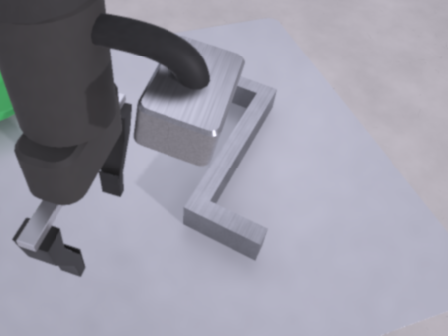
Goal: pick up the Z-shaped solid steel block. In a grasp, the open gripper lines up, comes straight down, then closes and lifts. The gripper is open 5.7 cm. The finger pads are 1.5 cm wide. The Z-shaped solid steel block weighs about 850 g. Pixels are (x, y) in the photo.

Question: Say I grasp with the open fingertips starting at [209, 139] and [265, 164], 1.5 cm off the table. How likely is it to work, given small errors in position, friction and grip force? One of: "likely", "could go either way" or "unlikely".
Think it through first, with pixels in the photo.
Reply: Way in: clear.
The fingers overlap it by 1.1 cm from their tips.
Width at the pads: 1.5 cm
Once gripped, the pads press on it head-on.
Weight: about 850 g
Center of mass: [234, 150], 0.2 cm horizontally from the middle of where it's gripped
The pads can hold that.
Answer: likely
